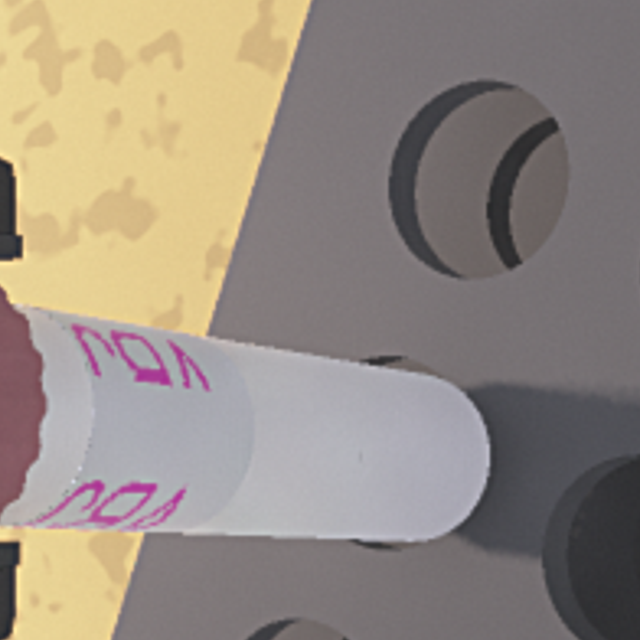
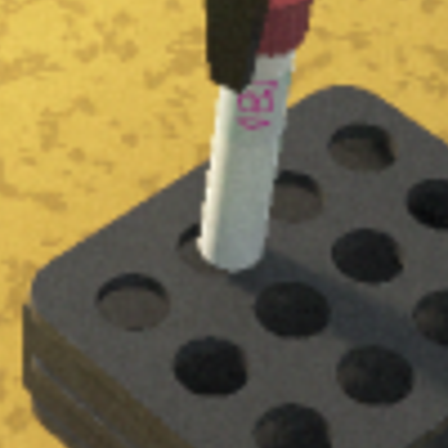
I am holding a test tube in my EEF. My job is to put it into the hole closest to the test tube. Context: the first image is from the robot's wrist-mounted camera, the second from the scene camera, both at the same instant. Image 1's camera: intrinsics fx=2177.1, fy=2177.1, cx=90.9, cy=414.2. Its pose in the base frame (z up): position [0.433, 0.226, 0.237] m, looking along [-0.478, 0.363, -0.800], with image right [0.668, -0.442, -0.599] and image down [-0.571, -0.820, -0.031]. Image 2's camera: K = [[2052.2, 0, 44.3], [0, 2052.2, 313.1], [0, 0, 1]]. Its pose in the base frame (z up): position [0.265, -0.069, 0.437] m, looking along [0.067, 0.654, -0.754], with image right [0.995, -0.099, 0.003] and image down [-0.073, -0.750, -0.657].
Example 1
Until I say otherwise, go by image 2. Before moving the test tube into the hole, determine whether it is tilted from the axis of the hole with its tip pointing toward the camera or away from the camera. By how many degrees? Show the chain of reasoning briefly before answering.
Tip at (230,249)
50 mm back along its center line: (252,105)
If it were straight, that would be at (245,108)
The difference has a component of 3.4 px away from the camera
At about 2.84 px/mm, that's 3.4 / 2.84 = 1.2 mm
Its back end leans asin(1.2 / 50) = 1° that way, so its tip points toward the camera
Final answer: Toward, 1°
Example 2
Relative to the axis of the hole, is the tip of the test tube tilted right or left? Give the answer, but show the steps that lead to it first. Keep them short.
Tip at (230,249)
50 mm back along its center line: (252,105)
If it were straight, that would be at (245,108)
The difference has a component of 6.3 px right
At about 4.17 px/mm, that's 6.3 / 4.17 = 1.5 mm
Its back end leans asin(1.5 / 50) = 2° that way, so its tip points left
Final answer: Left
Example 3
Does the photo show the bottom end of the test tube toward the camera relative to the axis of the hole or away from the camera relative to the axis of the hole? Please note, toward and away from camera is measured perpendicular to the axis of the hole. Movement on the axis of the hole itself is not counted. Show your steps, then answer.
Image 2: tip at (230,249), hole at (214,248)
Image 1: tip at (417,458), hole at (385,453)
Let g be the gap along the axis, d the offset away from image 2's camera, and s the offset to the right in image 2
s ≈ 4.4 mm
In image 2 it looks 0.0 mm out along the axis: 0.68 g + 0.73 d = 0.0
In image 1 it looks 0.4 mm across the axis (down is positive): -0.92 d - 0.39 s = 0.4
Solving: g = 2.5 mm, d = -2.3 mm
Final answer: Toward
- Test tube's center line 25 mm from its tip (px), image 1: (287,444)
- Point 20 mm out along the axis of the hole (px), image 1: (279,449)
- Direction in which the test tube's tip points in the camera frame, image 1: [0.58, 0.06, 0.81]
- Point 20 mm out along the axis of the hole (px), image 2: (219,194)
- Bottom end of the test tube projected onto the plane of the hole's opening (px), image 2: (230,256)
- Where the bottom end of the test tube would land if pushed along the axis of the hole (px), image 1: (429,458)
